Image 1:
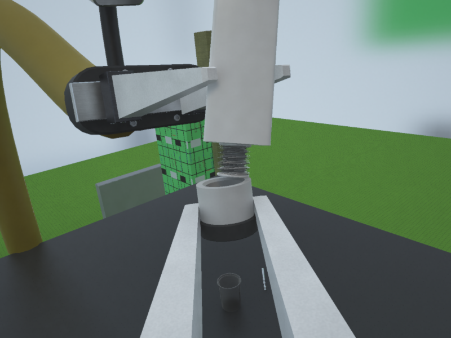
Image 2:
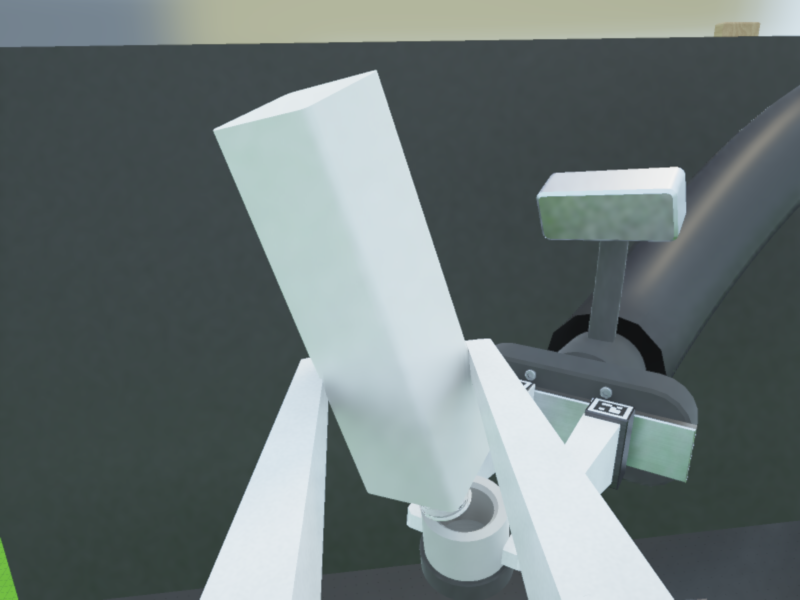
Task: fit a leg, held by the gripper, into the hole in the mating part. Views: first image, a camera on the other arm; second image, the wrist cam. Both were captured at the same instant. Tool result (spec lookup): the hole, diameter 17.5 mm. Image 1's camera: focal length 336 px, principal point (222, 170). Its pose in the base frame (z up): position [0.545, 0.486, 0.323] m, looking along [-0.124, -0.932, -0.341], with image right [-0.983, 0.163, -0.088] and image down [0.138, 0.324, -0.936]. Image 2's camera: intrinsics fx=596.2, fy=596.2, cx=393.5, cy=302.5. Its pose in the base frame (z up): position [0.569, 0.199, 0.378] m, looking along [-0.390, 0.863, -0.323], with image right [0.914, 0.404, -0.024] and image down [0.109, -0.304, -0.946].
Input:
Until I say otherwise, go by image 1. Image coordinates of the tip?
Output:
(233, 176)

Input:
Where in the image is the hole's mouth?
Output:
(223, 181)

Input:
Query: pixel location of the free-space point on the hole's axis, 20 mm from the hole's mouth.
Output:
(218, 139)

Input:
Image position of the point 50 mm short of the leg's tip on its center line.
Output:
(240, 69)

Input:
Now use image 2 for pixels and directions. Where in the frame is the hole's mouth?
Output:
(464, 505)

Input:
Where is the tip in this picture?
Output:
(446, 501)

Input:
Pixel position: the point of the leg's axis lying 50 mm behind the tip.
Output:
(395, 365)

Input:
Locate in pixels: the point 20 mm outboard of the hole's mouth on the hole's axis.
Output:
(461, 453)

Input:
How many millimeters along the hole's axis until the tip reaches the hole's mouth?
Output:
1.7 mm

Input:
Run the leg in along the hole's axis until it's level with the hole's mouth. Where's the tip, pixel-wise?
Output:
(446, 505)

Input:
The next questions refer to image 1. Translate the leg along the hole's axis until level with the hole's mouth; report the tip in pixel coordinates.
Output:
(233, 179)

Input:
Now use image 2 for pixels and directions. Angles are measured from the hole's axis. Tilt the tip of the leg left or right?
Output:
Left

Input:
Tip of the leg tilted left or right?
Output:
Right

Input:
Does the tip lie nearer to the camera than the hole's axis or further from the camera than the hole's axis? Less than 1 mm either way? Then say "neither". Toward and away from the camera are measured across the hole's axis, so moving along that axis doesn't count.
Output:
neither
